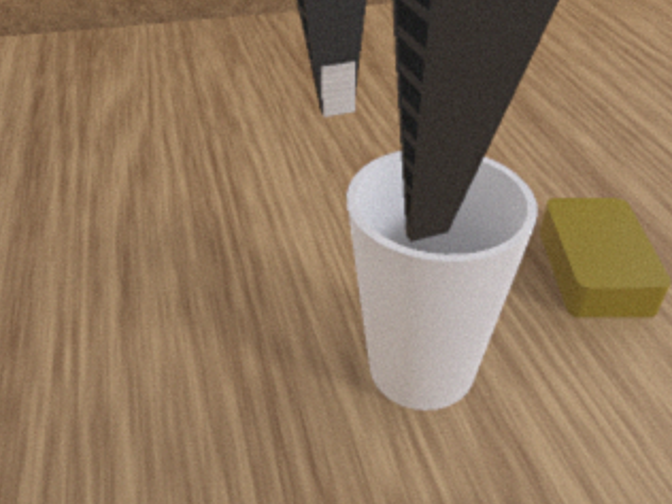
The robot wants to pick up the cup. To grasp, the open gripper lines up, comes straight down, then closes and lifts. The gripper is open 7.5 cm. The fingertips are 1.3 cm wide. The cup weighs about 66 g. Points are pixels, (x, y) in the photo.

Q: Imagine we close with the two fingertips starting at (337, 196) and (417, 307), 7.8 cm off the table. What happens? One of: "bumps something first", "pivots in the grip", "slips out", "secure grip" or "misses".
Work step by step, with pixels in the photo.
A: Way in: a finger hits the cup at (438, 256).
Answer: bumps something first
